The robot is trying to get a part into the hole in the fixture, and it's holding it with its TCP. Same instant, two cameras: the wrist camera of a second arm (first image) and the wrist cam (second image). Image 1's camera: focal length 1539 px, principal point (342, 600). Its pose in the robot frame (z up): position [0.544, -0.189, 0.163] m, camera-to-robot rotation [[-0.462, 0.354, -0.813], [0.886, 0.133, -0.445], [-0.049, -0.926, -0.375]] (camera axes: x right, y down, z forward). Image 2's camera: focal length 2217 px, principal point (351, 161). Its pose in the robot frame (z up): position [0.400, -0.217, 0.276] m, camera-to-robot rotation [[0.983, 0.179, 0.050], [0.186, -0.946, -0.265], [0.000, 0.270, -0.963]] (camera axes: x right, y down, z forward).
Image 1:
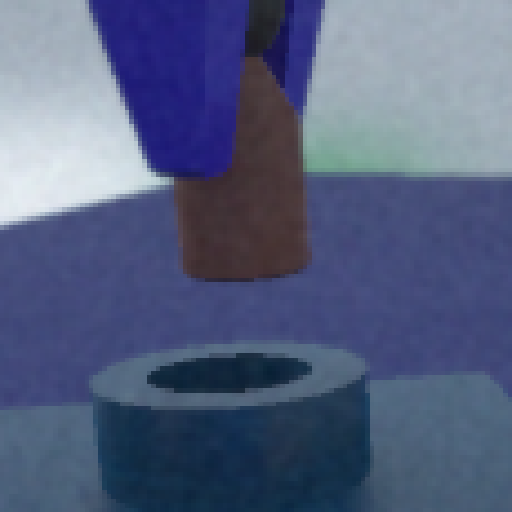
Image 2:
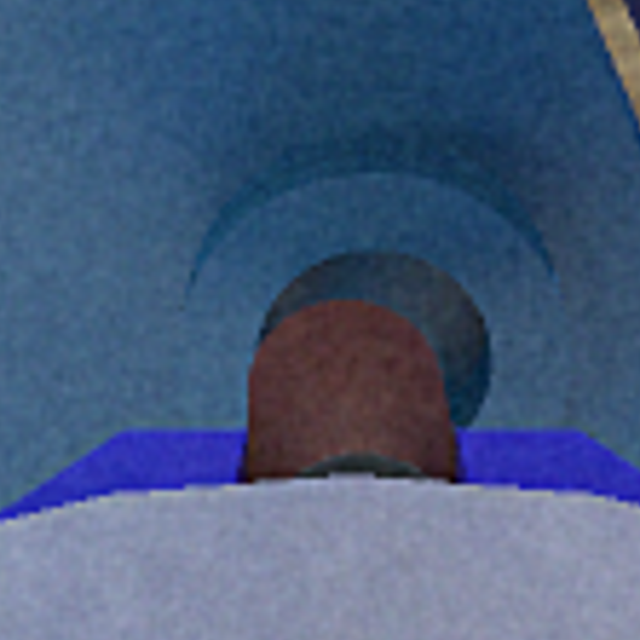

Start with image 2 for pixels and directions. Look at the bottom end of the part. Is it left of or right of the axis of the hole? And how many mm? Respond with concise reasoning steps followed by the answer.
Leading end at (344, 389), hole at (373, 362)
Gap along the axis ≈ 10.3 mm
Pushed straight in, it lands at (345, 336)
Its miss has a component of 28.6 px left
Scale that way ≈ 13.88 px/mm
Offset = 28.6 / 13.88 = 2.1 mm
Answer: Left, 2.1 mm

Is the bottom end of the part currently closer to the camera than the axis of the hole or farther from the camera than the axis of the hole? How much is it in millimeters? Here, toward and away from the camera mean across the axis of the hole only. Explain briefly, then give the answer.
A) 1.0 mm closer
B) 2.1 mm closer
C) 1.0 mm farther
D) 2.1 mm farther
Image 2: leading end at (344, 389), hole at (373, 362)
Image 1: leading end at (247, 269), hole at (229, 372)
Let g be the gap along the axis, d the offset away from image 2's camera, and s the offset to the right in image 2
s ≈ -2.1 mm
In image 2 it looks 1.7 mm out along the axis: 0.36 g + 0.93 d + 0.02 s = 1.7
In image 1 it looks 10.3 mm out along the axis: 0.97 g + 0.08 d - 0.21 s = 10.3
Solving: g = 10.3 mm, d = -2.1 mm
Answer: B

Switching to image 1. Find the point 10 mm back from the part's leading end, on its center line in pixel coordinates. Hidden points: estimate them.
(238, 168)

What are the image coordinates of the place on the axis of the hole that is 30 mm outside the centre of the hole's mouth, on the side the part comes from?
(204, 67)

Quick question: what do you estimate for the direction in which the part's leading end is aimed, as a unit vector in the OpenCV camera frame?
[0.06, 0.91, 0.41]

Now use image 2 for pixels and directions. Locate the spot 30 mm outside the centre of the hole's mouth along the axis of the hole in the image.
(378, 543)

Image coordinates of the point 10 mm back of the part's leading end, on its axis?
(350, 448)

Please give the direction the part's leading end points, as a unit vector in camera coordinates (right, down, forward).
[-0.04, -0.27, 0.96]

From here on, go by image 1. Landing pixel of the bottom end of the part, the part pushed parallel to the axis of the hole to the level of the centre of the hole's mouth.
(254, 368)
